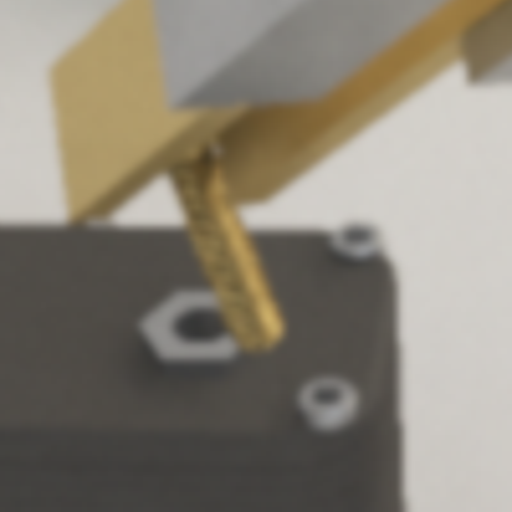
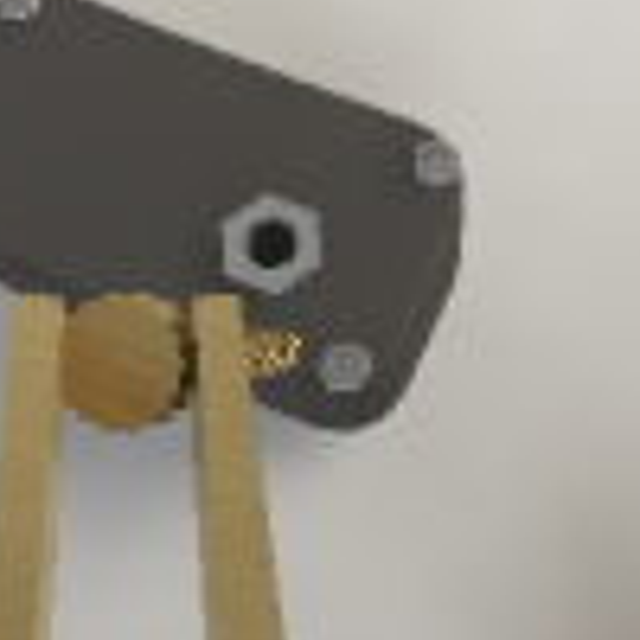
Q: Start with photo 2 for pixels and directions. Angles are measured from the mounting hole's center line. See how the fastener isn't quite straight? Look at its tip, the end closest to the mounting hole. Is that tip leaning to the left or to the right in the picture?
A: Right
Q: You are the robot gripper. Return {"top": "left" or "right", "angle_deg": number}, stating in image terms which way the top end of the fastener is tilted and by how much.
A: {"top": "left", "angle_deg": 16}
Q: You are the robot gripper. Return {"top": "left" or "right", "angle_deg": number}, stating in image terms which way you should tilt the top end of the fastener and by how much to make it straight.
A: {"top": "right", "angle_deg": 16}
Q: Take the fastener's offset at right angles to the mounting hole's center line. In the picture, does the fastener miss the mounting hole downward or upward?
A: It misses downward in the picture.
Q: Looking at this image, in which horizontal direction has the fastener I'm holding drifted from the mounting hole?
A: To the right.
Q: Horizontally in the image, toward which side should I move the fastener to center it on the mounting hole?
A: The left.
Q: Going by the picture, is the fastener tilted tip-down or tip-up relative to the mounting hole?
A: tip-up
